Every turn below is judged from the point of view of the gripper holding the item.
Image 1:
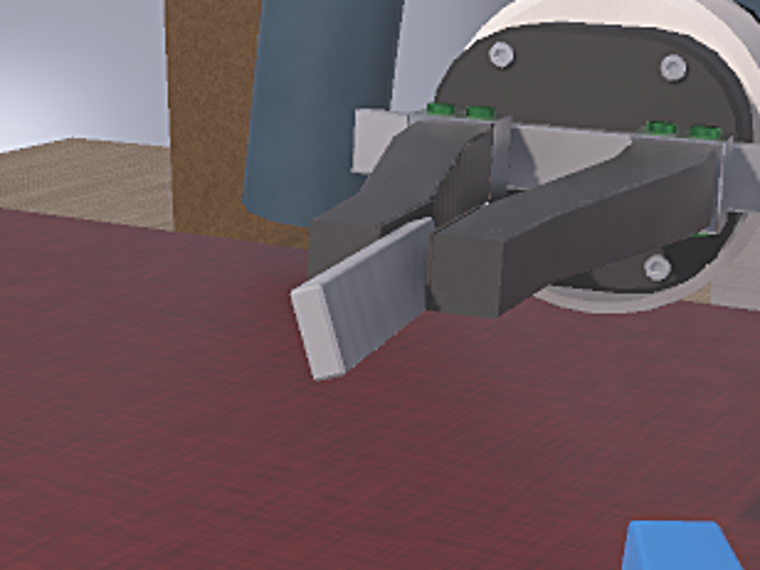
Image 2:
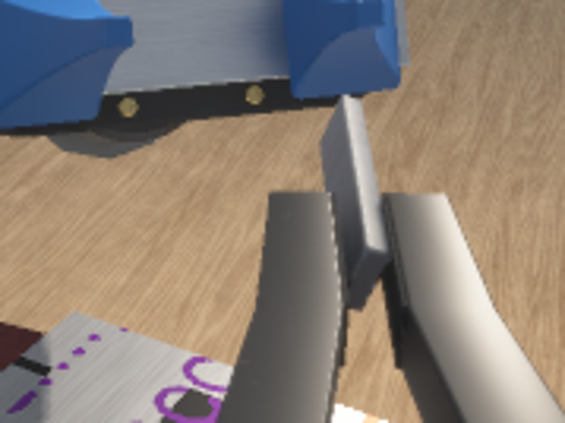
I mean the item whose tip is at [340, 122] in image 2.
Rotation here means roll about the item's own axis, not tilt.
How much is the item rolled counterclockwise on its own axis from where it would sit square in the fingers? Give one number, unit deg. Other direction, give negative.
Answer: -19.5
